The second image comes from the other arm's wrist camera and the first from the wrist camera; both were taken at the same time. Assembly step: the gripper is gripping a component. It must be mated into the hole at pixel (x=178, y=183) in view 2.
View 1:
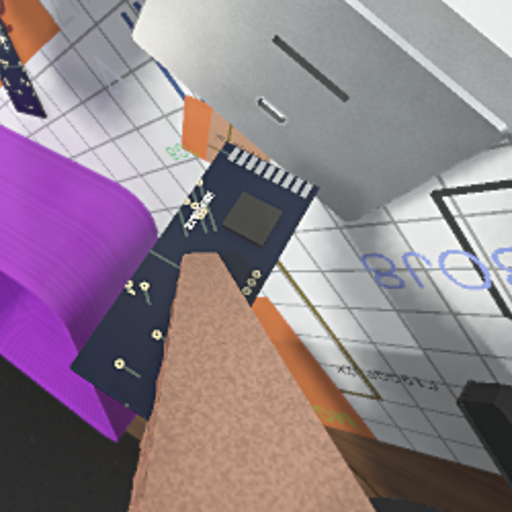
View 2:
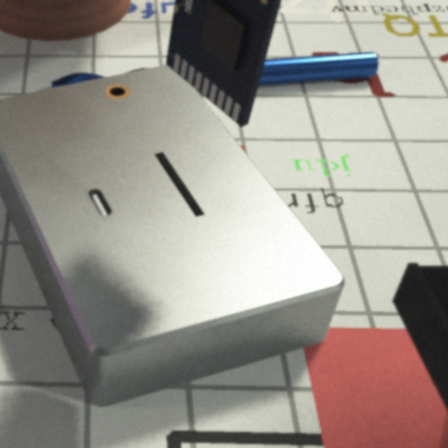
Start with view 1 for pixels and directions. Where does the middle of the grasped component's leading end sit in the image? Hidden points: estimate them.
[271, 165]
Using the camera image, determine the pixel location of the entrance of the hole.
[310, 68]
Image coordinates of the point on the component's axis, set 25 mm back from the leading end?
[213, 257]
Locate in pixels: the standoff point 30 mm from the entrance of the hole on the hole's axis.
[238, 153]
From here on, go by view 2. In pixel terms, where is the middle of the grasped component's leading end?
[205, 94]
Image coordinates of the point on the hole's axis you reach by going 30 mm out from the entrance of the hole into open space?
[193, 57]
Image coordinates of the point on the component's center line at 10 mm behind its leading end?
[214, 47]
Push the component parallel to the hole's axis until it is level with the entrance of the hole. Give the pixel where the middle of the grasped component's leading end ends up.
[190, 204]
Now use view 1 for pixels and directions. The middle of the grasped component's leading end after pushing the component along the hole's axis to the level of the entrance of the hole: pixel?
[332, 90]
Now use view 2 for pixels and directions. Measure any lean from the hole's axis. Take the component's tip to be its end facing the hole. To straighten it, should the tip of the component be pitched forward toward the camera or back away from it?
The tip should be pitched forward toward the camera.
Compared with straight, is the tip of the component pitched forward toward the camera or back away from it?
The tip is pitched back away from the camera.
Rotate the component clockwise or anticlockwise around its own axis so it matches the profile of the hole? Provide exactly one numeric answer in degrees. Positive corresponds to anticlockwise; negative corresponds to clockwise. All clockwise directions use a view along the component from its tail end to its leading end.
-16
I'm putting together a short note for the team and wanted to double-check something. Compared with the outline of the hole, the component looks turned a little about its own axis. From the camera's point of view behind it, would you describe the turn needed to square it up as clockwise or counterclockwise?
Clockwise
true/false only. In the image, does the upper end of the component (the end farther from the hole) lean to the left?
false
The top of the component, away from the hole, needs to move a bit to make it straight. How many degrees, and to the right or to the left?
3° to the left
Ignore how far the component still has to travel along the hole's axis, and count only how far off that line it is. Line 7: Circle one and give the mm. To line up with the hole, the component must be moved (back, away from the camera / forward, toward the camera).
Back, away from the camera, 6.2 mm
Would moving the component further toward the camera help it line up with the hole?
No
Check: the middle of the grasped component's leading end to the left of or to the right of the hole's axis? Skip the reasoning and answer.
right
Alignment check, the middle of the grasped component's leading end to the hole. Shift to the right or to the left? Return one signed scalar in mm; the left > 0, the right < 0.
2.9
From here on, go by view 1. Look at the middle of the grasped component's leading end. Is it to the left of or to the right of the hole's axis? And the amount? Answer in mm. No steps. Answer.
6.8 mm right
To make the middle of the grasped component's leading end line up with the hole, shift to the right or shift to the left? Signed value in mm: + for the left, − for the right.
6.8
